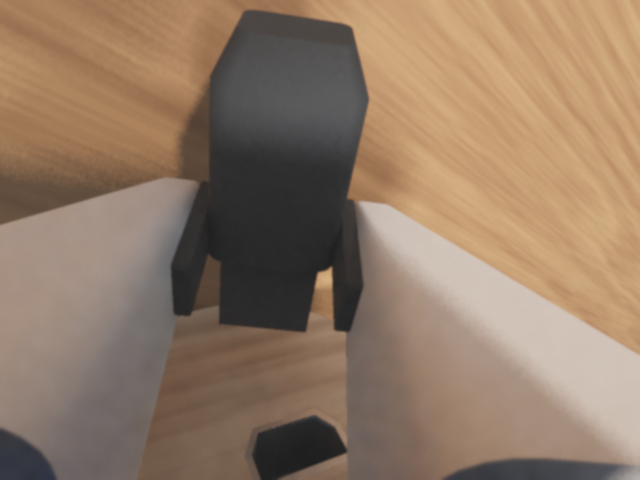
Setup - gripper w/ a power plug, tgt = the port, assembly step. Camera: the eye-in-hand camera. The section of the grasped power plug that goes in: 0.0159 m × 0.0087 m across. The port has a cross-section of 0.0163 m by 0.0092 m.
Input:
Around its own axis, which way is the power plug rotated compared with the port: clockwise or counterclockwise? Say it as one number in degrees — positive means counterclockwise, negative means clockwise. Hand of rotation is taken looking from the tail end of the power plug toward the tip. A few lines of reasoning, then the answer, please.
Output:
Across its tip, its midline runs from (222, 307) to (306, 315)
Matched to the port, that would run from (223, 321) to (302, 302)
So it's rolled about 25° clockwise
So: -25

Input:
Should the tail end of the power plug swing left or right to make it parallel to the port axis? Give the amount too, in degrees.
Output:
left, 1°

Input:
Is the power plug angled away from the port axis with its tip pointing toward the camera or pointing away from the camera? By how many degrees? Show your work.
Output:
If it were straight, the power plug would be seen about 48° from end-on
It's seen about 42° from end-on
Its tail end leans 48 - 42 = 6° toward the camera, so its tip points away from the camera
So: away, 6°

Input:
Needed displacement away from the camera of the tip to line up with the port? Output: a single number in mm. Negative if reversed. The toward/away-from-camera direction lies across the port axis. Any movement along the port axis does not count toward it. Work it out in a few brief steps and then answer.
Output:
Tip at (264, 311), port at (296, 444)
Gap along the axis ≈ 15.5 mm
Pushed straight in, it lands at (258, 367)
Its miss has a component of 71.3 px away from the camera
Scale that way ≈ 4.41 px/mm
Offset = 71.3 / 4.41 = 16.2 mm
So: -16.2
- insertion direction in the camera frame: [-0.13, 0.84, 0.53]
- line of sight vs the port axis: 34°
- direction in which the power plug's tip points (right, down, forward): [-0.14, 0.78, 0.61]
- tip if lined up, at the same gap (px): (308, 387)
